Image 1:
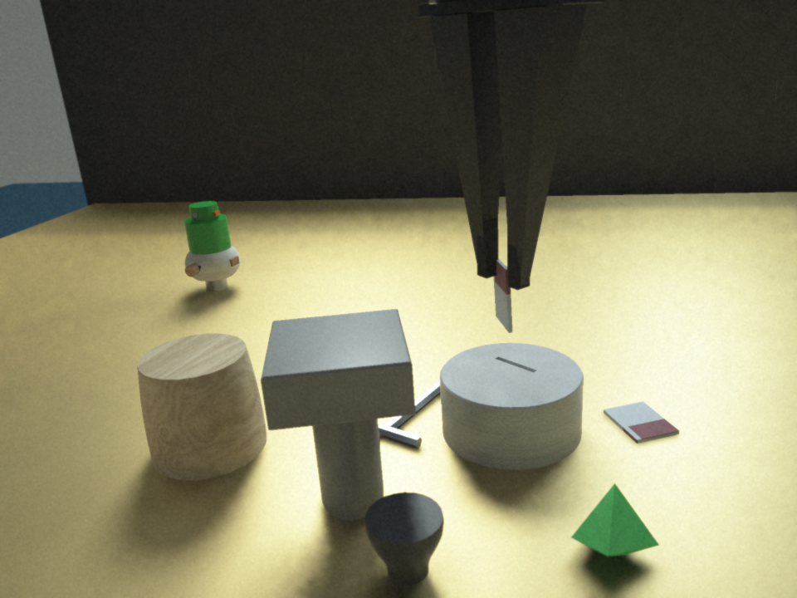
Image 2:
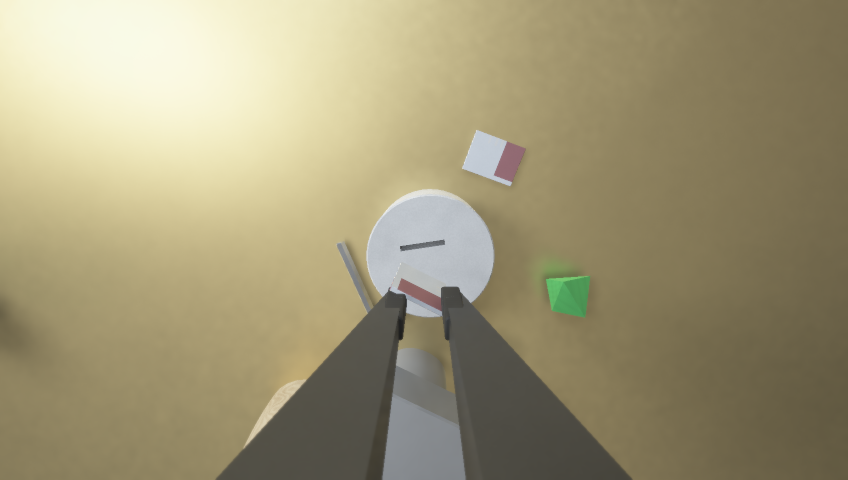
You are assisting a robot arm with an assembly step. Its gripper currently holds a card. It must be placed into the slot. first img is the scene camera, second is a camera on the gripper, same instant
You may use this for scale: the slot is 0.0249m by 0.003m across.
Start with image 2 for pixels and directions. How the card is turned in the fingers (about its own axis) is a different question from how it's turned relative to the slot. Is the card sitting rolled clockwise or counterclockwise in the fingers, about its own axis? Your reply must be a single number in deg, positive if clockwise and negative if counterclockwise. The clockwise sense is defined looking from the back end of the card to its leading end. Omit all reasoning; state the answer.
27
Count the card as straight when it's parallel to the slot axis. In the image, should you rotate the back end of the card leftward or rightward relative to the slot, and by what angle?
Rightward, 3°
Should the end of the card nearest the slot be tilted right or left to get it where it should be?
left
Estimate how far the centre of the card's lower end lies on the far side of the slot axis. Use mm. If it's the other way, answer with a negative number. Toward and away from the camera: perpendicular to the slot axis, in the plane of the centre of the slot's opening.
8.1
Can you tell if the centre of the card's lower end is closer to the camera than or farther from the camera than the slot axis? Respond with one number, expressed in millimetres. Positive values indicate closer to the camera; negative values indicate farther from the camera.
-8.1
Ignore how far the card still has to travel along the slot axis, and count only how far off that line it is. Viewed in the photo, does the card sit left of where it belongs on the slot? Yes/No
No
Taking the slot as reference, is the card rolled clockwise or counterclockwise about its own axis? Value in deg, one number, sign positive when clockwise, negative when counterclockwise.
36
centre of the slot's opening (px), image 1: x=515, y=364
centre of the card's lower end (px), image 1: x=503, y=324
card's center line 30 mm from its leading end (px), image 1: x=501, y=266
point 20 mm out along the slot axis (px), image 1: x=515, y=328
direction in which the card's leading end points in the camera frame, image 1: [0.10, 0.94, 0.32]
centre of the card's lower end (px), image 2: x=422, y=274
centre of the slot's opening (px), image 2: x=422, y=245
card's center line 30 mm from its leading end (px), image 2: x=418, y=299
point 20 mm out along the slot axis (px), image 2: x=421, y=255
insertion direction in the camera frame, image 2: [0.01, -0.23, 0.97]
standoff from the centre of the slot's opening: 25.1 mm
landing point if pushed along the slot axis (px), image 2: x=423, y=259
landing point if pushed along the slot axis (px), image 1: x=504, y=369
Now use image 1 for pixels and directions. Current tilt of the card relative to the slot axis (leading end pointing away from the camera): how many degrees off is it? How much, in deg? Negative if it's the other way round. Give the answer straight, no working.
-2
